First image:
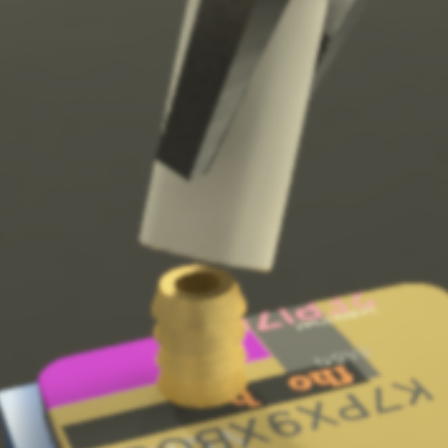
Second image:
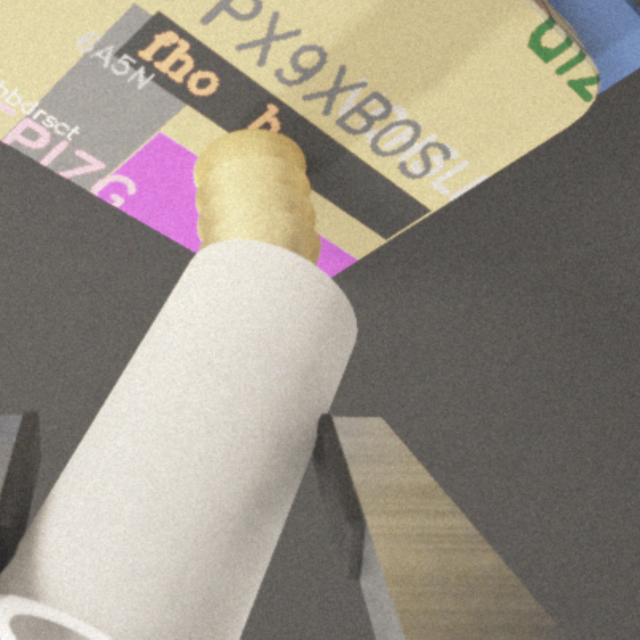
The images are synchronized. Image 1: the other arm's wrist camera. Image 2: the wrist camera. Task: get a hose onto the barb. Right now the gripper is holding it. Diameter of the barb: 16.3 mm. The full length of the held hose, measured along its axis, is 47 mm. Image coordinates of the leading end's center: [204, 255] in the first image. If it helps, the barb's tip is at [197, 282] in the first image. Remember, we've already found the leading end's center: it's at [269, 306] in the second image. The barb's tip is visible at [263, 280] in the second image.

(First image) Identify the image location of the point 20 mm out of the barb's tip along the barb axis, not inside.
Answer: [191, 174]
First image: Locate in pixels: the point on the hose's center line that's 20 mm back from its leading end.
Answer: [229, 139]
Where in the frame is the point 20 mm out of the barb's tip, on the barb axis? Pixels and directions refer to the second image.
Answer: [280, 417]
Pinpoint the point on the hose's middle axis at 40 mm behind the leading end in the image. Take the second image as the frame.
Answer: [121, 602]
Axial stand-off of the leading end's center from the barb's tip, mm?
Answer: 6 mm
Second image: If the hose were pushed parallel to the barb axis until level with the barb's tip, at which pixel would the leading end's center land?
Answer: [264, 271]
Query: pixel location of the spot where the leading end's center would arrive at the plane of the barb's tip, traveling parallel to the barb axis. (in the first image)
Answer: [206, 284]
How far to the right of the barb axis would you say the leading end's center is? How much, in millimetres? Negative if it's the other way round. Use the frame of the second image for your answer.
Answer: 0
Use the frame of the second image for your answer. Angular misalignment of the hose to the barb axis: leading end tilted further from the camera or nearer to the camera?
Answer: Further
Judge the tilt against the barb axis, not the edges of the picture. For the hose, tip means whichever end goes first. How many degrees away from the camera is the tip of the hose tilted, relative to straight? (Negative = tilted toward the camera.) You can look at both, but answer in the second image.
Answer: 7°
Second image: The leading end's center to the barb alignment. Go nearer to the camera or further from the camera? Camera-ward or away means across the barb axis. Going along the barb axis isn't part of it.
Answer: Further
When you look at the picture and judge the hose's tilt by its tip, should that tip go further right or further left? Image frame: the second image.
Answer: The tip should go further left.
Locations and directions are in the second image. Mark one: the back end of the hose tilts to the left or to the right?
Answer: left
